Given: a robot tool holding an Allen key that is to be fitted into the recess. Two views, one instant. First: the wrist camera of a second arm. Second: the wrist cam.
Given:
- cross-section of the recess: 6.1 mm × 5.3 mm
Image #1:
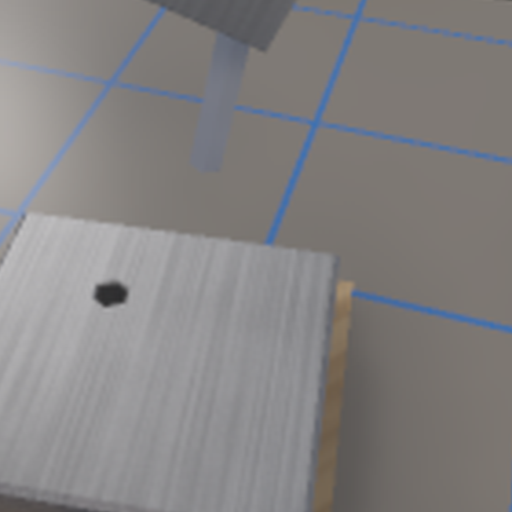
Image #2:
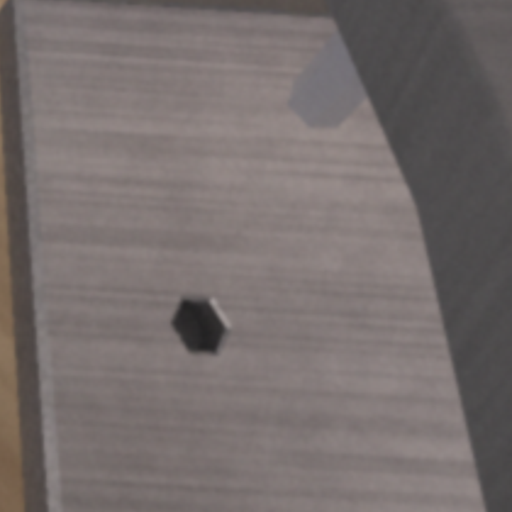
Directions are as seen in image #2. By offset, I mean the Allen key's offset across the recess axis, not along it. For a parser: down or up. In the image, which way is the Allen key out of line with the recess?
up
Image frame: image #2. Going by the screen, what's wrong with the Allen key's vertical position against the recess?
It's high
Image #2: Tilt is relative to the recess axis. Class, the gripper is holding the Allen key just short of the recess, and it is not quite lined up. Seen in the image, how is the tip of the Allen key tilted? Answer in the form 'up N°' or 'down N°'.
down 10°
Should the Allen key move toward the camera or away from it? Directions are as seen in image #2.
toward
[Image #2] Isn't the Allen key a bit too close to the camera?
No
